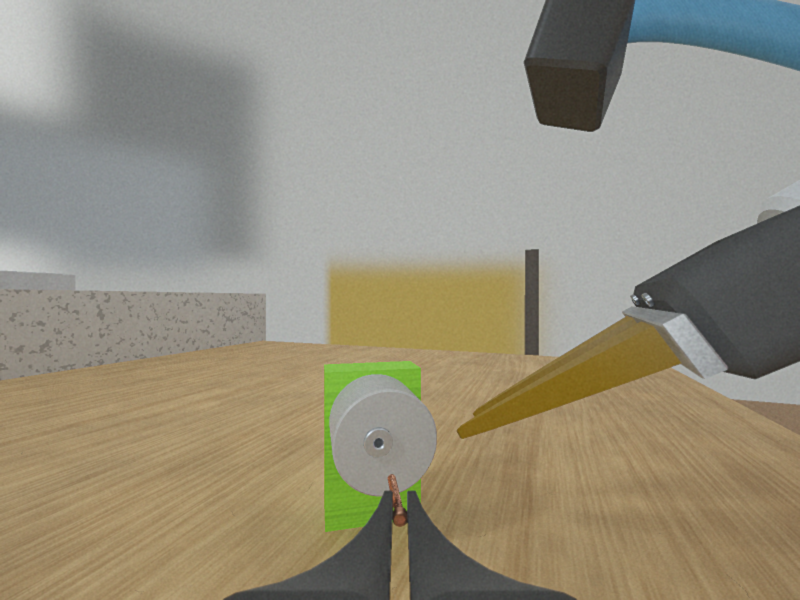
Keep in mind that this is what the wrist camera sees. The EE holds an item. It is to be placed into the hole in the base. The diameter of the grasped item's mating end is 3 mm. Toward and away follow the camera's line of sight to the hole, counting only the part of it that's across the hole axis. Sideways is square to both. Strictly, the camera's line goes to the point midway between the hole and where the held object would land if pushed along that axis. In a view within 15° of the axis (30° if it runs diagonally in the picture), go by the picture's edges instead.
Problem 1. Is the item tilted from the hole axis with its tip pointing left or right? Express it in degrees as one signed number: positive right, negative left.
5.7

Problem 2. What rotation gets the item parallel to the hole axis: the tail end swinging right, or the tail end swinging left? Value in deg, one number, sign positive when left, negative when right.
-5.7

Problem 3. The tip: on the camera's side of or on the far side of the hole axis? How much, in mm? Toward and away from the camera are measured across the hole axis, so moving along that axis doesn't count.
far side, 0.6 mm
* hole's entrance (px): (378, 443)
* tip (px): (391, 477)
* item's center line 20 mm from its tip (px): (399, 514)
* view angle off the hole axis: 24.0°
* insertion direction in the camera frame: [-0.23, 0.00, 0.97]
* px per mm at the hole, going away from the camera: 2.2
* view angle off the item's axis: 30.3°
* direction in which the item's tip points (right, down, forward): [-0.14, -0.06, 0.99]
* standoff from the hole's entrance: 28.5 mm
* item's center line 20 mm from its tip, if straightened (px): (405, 510)
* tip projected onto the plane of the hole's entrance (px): (377, 445)
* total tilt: 5.8°
